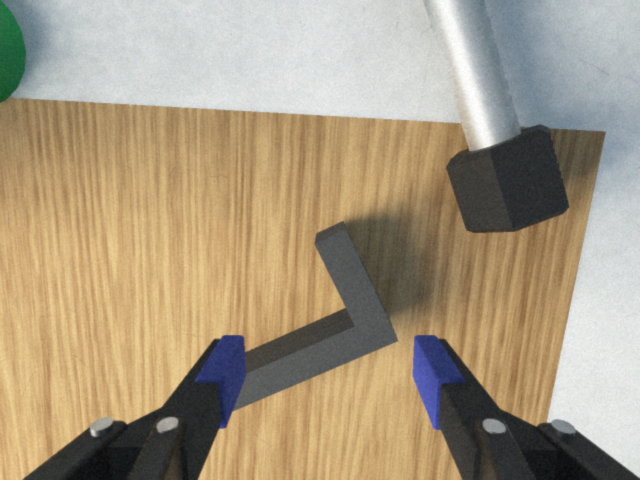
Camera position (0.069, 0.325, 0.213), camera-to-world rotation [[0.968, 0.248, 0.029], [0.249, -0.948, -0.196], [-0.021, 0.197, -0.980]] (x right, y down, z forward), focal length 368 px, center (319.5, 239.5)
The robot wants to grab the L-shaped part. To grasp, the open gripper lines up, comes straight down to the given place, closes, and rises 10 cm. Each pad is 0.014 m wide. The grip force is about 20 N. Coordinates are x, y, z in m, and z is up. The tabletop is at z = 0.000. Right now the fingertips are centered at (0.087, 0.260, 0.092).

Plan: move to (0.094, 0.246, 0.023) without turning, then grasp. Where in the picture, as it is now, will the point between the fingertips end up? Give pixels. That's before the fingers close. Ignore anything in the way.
(334, 318)

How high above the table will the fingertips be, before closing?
0.023 m

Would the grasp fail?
Yes
